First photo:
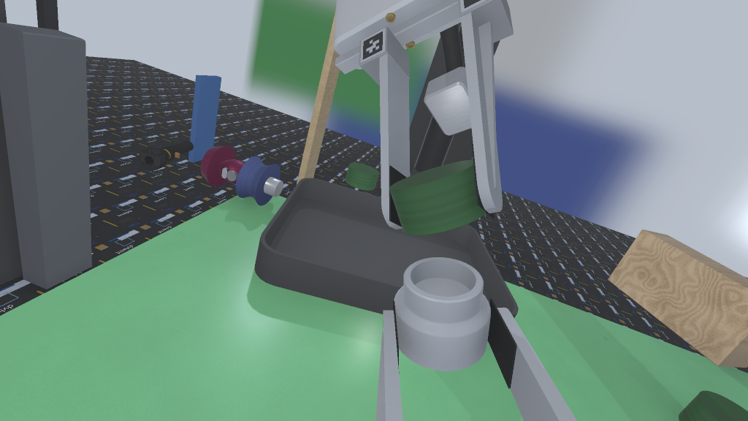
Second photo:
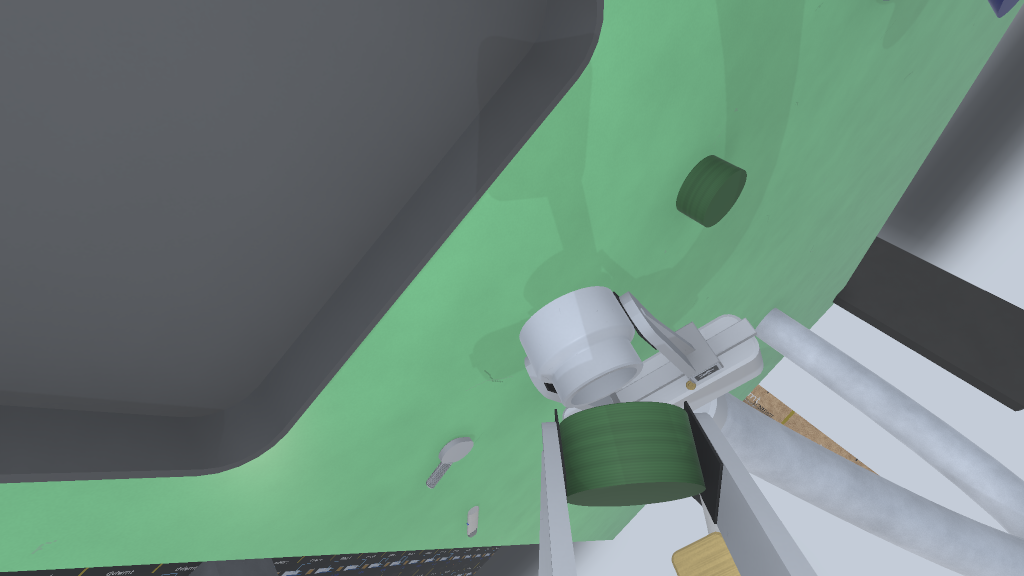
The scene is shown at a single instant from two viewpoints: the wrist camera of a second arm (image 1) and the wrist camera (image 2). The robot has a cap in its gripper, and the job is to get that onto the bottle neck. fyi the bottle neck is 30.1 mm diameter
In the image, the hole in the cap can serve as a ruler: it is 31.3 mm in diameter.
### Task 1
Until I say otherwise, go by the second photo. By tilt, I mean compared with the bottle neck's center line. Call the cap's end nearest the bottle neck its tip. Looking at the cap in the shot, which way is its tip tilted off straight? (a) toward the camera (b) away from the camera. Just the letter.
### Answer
b

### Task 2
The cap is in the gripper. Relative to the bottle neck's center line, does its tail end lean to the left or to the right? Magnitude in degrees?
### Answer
19.0° left

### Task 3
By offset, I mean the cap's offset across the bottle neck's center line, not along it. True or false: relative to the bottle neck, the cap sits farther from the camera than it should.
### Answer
False

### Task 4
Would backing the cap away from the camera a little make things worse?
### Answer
No

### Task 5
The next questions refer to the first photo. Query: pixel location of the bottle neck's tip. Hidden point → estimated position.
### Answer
[442, 276]

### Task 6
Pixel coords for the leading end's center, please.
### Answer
[444, 218]

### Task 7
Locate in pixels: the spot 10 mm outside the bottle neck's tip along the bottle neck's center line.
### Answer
[444, 253]

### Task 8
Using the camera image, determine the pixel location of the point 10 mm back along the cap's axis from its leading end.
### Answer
[438, 195]

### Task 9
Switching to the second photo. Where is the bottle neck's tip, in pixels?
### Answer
[604, 386]

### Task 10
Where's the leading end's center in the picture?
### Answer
[621, 422]

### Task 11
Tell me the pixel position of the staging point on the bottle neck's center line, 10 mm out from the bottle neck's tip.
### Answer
[618, 414]

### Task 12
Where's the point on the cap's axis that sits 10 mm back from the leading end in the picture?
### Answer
[627, 459]

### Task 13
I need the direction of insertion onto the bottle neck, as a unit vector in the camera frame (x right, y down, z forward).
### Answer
[-0.39, -0.79, 0.48]

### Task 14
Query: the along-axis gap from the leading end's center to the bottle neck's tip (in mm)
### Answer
15.9

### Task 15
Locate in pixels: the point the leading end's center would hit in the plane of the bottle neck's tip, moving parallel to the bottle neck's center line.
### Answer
[595, 373]

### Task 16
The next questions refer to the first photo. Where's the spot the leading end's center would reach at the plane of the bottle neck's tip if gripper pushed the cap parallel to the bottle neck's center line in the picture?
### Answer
[443, 251]
